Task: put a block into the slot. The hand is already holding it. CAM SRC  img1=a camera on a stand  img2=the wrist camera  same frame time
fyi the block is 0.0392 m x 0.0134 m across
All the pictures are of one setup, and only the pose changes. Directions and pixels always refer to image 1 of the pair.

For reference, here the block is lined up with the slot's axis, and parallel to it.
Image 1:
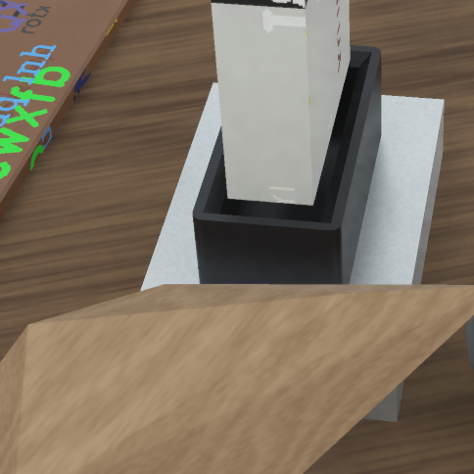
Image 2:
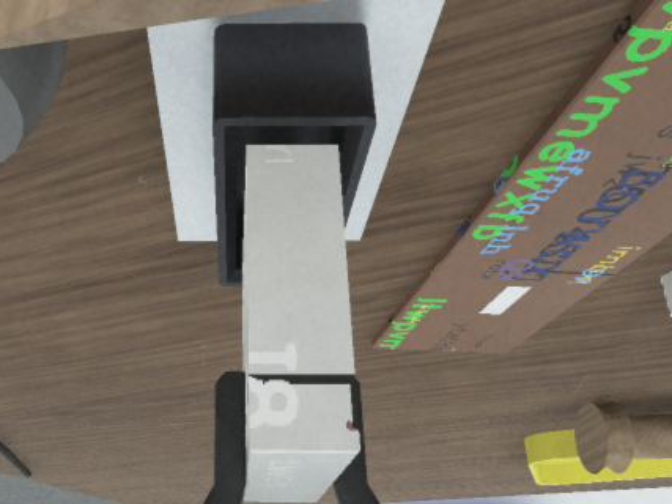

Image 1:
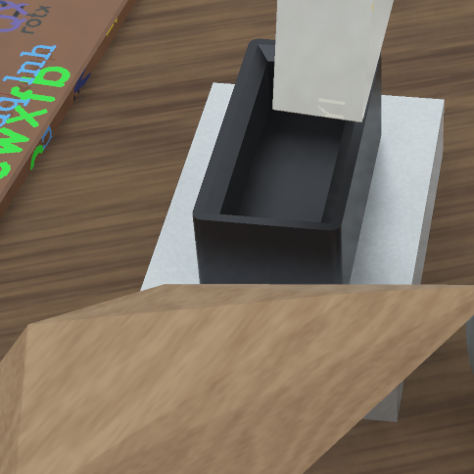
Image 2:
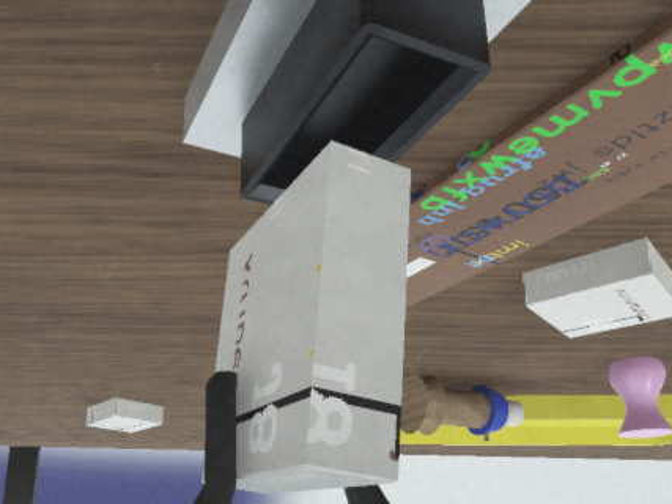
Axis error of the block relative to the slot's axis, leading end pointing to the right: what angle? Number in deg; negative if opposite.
-5
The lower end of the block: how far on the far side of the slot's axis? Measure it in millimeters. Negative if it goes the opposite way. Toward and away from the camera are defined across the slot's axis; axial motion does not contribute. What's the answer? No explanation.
-1
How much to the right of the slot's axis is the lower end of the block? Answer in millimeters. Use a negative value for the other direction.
8
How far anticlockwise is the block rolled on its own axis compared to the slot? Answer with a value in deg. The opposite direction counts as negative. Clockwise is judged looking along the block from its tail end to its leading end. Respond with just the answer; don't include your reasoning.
0
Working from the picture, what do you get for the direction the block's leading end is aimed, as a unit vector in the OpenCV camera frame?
[-0.06, 0.76, 0.65]

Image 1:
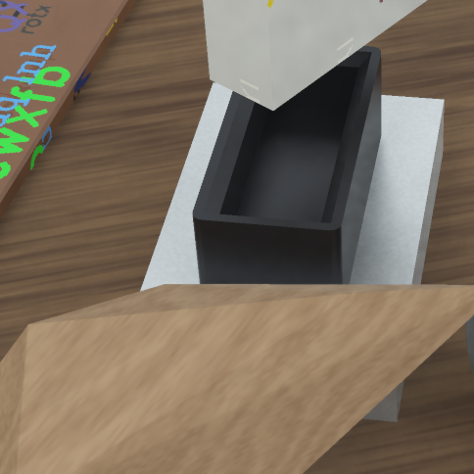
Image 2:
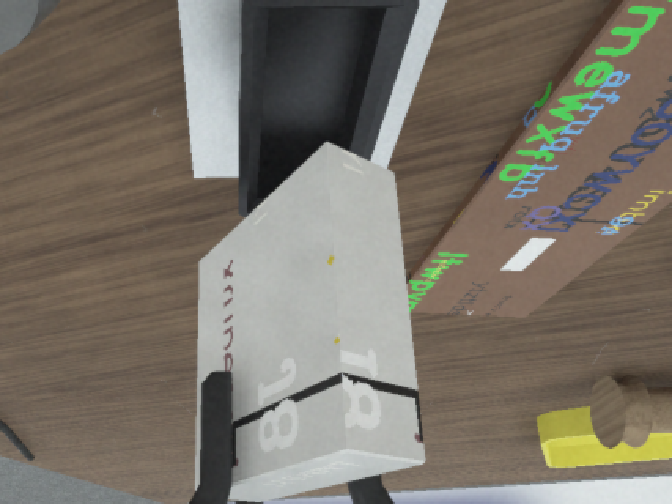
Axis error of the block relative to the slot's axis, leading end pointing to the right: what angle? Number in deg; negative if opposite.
0
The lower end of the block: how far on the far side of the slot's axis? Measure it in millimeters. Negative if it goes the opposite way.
10
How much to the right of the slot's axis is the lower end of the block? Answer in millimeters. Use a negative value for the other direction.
5
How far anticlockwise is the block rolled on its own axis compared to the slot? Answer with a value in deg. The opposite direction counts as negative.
-31
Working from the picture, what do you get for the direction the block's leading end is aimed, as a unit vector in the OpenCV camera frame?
[0.02, 0.74, 0.67]

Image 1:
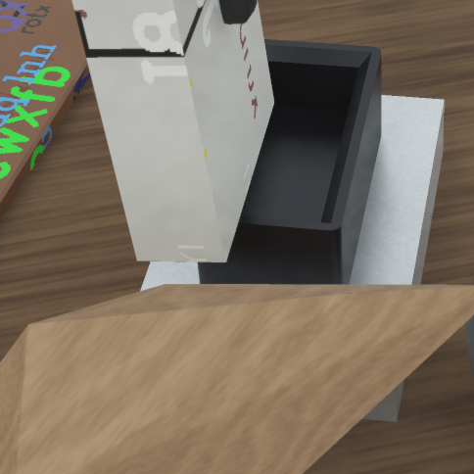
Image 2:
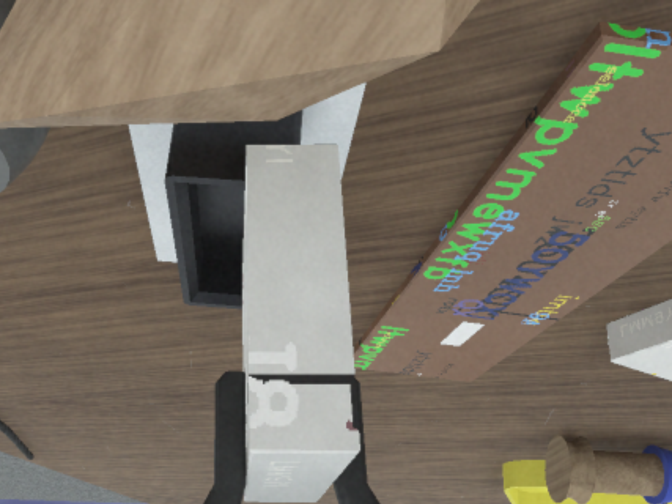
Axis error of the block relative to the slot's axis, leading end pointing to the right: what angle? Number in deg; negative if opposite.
5
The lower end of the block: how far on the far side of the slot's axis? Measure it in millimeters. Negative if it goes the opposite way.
-17
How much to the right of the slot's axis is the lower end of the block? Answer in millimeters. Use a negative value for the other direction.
-14
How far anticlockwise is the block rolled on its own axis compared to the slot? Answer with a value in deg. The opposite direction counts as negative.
0
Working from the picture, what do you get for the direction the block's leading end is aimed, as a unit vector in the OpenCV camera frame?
[0.11, 0.75, 0.65]

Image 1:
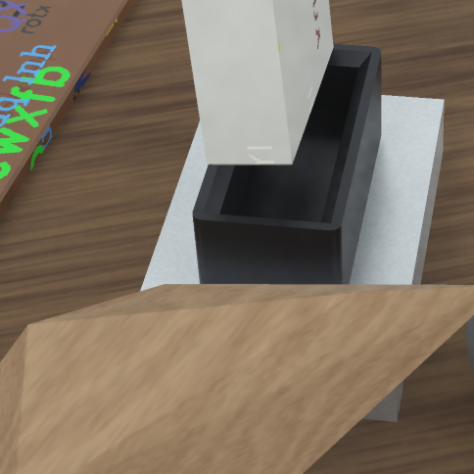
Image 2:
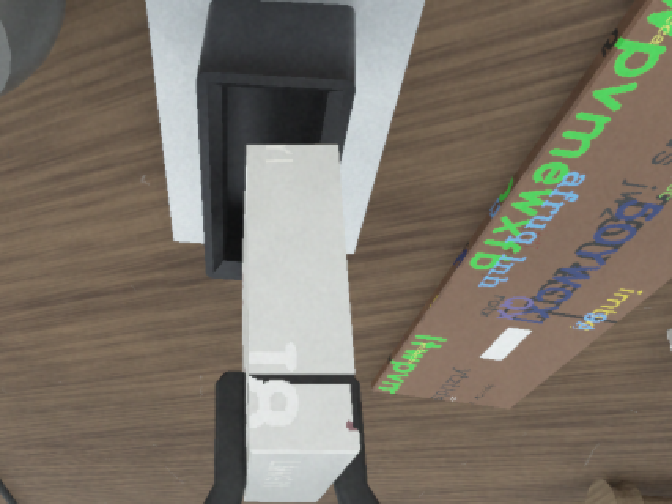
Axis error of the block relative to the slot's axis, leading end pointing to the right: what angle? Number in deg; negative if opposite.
3
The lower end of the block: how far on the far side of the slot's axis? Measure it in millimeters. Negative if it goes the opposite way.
2
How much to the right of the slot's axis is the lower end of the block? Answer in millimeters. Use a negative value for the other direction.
-3
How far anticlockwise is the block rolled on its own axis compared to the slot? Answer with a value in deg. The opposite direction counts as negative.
0
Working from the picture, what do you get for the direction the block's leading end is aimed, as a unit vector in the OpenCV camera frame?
[0.09, 0.83, 0.55]

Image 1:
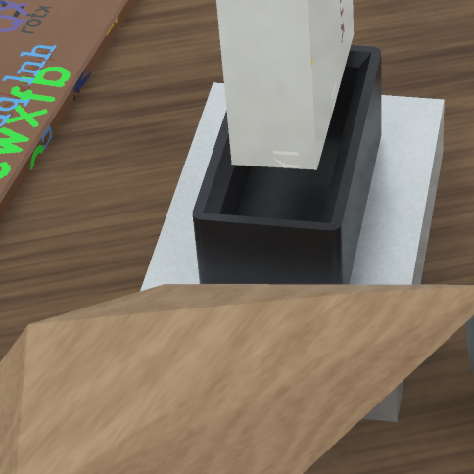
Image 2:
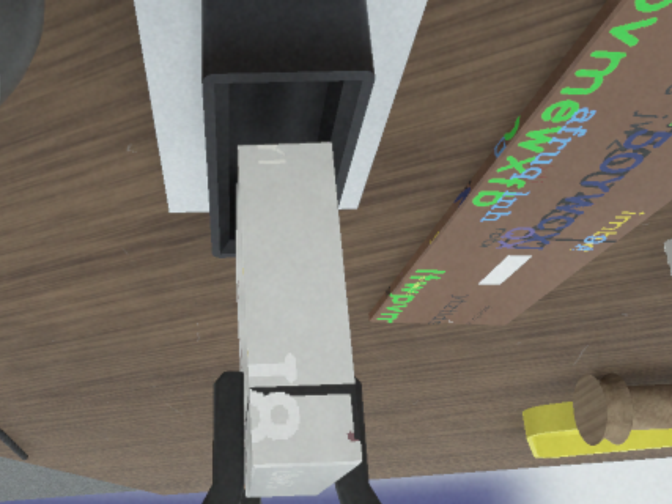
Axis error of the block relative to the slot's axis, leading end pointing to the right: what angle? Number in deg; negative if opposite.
1
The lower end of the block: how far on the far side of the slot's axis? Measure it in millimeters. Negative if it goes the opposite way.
4
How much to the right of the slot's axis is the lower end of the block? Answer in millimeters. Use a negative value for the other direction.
1
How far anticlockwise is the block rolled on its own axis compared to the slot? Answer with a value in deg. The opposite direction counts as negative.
0
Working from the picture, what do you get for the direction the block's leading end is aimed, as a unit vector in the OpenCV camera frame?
[0.04, 0.77, 0.64]
